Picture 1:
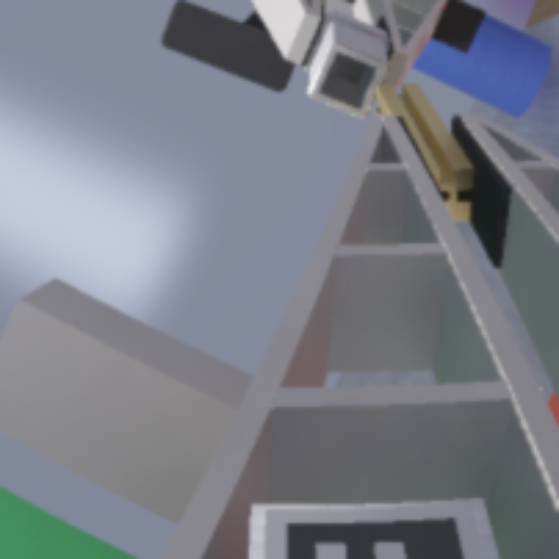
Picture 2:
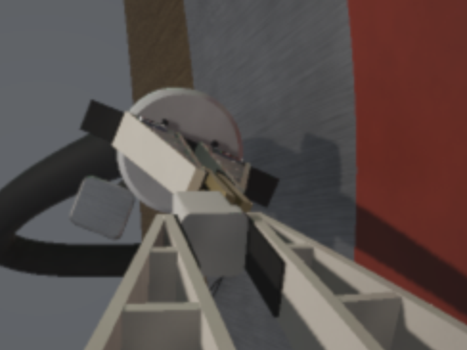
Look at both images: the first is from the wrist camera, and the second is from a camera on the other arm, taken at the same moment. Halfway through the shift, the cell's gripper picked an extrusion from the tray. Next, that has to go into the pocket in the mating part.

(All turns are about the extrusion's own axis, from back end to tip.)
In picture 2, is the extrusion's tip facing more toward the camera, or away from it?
toward
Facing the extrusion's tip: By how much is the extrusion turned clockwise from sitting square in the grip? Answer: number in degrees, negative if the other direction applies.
0
